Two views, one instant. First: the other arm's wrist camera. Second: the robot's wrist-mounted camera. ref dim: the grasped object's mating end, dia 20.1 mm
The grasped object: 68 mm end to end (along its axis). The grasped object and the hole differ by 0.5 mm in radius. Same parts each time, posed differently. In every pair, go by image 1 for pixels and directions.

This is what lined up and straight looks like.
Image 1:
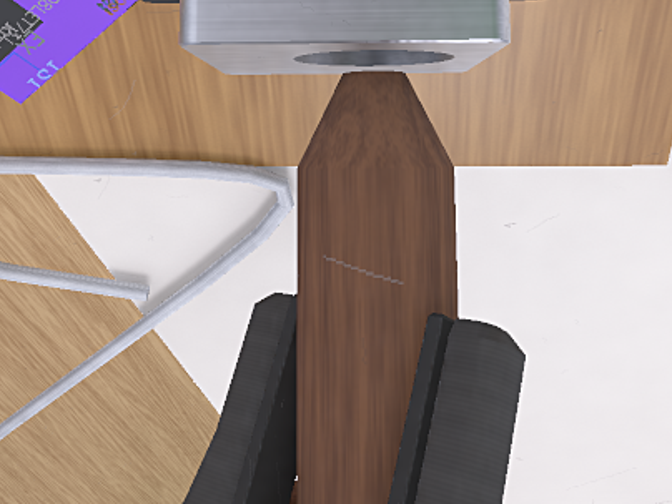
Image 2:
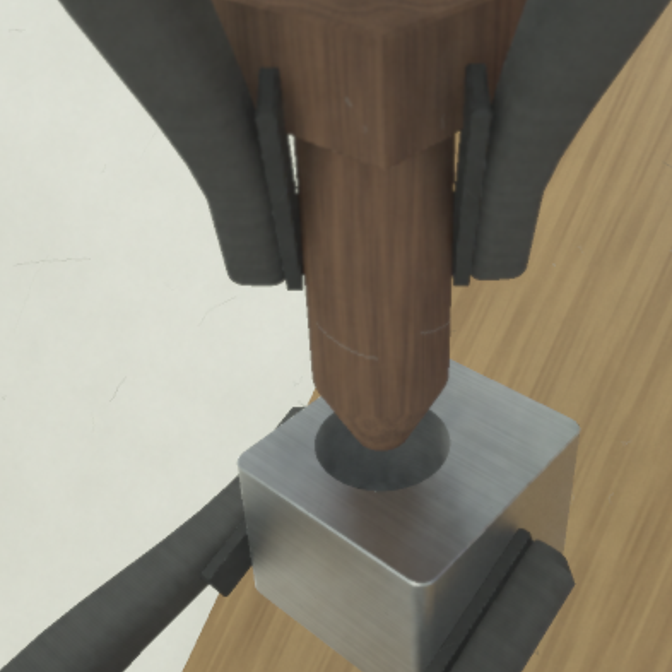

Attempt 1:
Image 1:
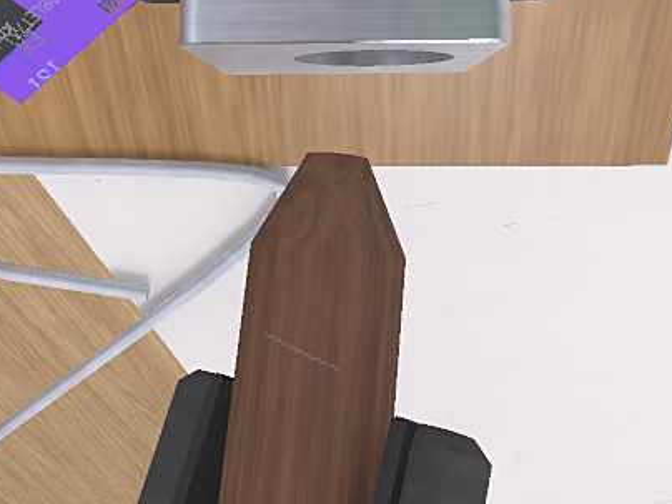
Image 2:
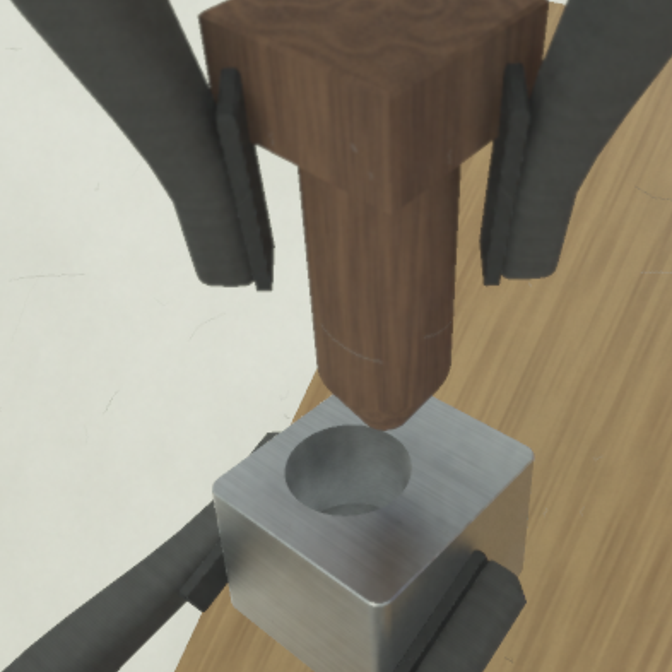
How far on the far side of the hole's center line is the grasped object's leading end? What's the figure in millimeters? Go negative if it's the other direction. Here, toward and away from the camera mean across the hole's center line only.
4
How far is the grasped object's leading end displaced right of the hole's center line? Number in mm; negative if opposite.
-5
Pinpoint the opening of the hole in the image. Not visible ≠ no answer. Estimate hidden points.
[373, 58]
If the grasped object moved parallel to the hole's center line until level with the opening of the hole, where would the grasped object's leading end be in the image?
[337, 62]

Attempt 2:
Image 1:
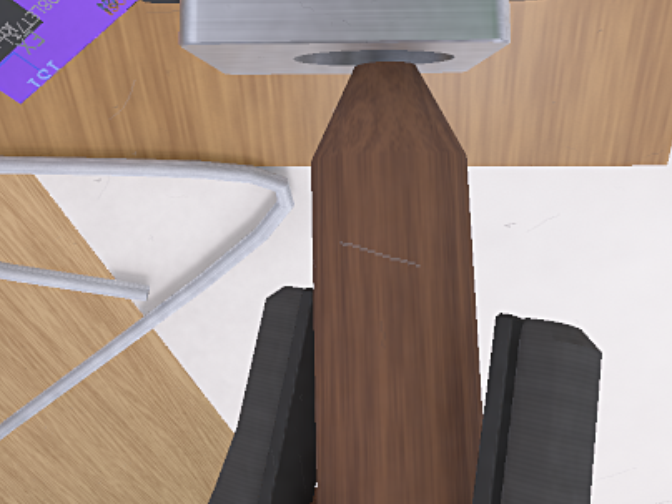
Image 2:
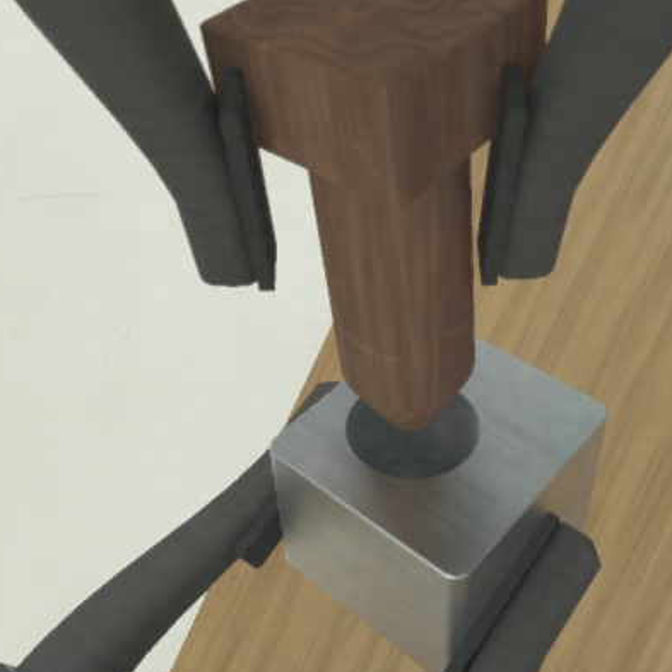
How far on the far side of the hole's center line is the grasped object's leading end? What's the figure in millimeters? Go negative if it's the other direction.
2
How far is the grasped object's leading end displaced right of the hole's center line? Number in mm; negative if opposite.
1
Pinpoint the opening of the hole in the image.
[373, 58]
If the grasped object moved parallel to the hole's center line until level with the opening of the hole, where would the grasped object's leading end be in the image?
[384, 60]

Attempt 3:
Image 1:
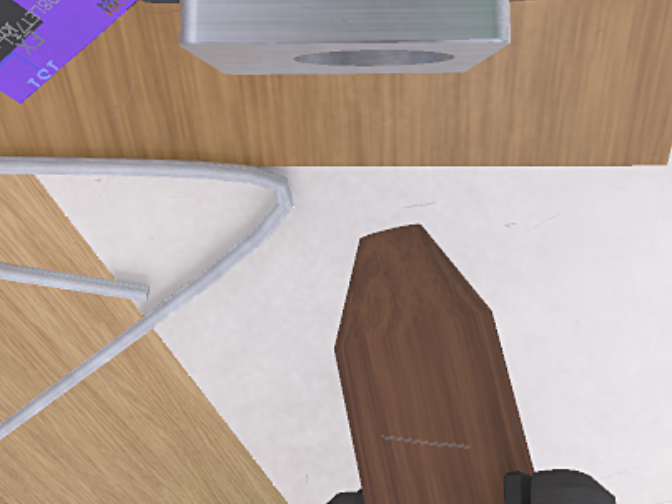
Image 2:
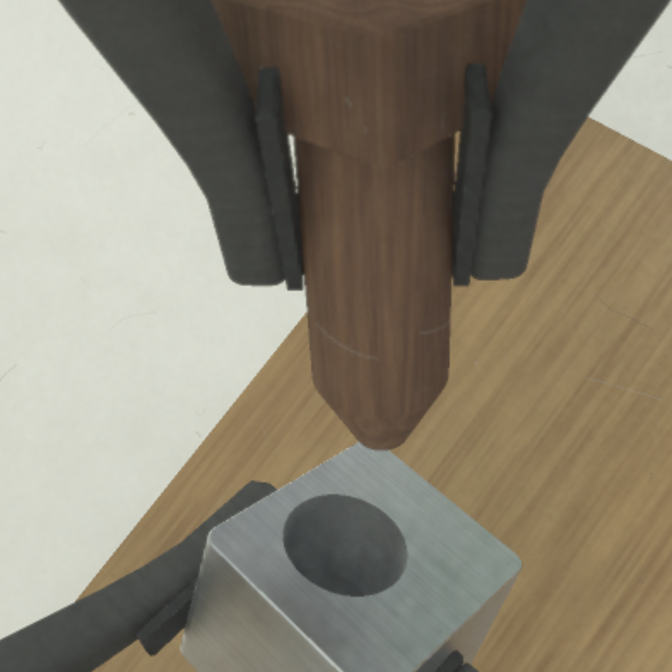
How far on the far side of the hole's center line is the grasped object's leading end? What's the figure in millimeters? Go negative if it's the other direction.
2
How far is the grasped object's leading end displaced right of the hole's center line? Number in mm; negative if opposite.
2
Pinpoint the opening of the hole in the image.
[373, 58]
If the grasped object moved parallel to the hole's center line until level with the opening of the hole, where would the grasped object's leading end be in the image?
[387, 60]
